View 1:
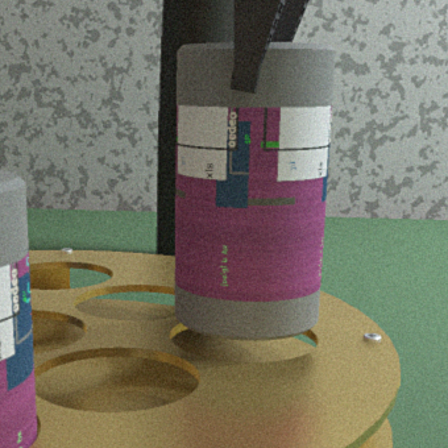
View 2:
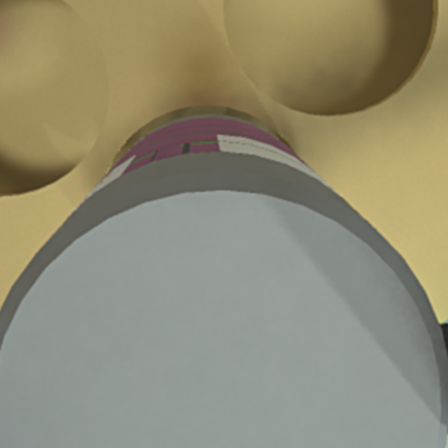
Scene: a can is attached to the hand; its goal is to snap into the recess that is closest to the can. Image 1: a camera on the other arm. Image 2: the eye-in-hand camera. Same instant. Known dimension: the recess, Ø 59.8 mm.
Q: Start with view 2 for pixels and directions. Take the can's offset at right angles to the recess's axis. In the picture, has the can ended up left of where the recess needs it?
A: No
